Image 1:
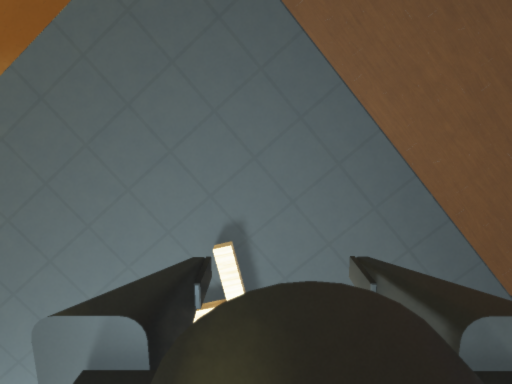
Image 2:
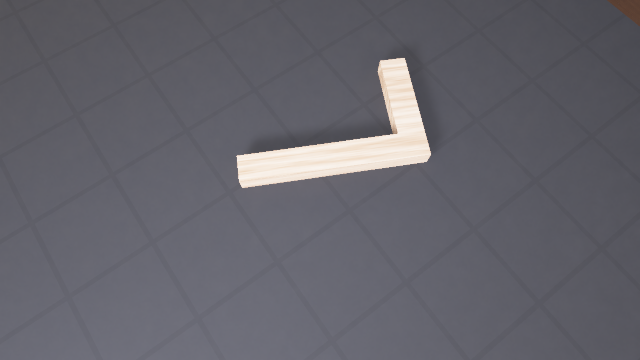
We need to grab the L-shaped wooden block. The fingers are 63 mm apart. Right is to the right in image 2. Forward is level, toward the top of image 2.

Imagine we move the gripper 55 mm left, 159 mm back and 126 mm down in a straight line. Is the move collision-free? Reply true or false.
true
